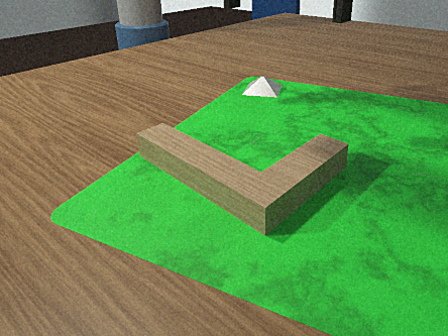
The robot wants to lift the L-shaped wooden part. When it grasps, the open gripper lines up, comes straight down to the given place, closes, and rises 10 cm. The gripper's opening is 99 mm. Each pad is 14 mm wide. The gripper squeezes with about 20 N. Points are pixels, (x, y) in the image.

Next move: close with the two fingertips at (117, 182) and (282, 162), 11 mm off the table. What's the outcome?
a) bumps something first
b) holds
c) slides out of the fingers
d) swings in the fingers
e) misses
a
